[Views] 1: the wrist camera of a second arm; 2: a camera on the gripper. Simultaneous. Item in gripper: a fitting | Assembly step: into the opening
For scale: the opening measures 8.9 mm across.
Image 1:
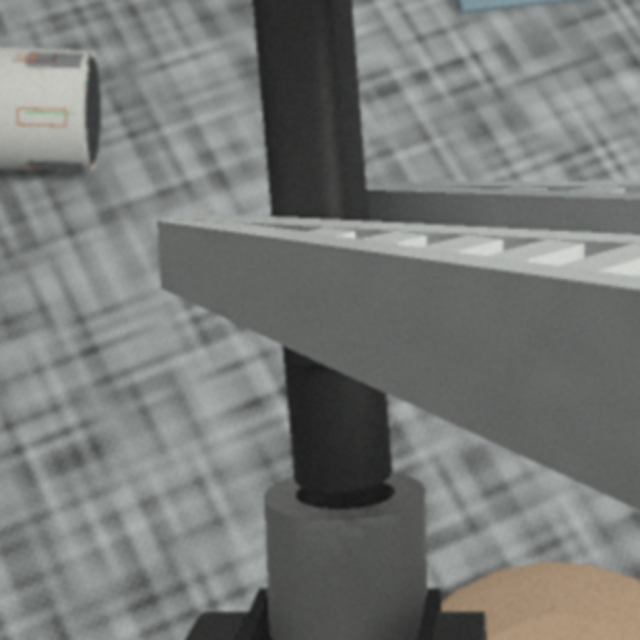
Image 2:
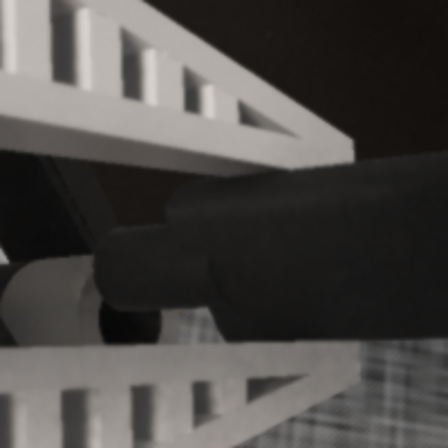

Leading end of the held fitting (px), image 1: (343, 478)
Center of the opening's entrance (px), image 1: (345, 492)
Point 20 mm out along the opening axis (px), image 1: (338, 279)
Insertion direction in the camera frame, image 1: [0.00, 0.97, 0.23]
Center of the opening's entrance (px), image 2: (131, 320)
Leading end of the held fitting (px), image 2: (121, 269)
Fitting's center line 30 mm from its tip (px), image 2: (367, 253)
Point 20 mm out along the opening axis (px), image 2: (271, 314)
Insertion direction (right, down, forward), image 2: [-0.82, 0.02, 0.57]
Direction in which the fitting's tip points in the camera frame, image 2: [-0.86, 0.02, 0.52]
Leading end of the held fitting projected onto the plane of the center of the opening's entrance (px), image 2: (97, 271)
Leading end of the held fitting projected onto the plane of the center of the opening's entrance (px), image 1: (345, 518)

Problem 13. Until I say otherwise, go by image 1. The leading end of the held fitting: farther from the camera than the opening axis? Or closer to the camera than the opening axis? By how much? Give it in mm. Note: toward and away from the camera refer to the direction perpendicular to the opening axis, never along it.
Closer, 6.9 mm

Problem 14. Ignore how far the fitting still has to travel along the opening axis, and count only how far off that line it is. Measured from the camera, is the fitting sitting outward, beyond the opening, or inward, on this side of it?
Inward

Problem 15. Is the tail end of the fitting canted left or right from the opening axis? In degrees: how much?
Left, 3°

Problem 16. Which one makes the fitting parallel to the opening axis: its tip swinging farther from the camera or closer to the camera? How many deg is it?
Farther, 3°

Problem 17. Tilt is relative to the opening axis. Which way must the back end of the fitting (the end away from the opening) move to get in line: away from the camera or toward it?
Toward it
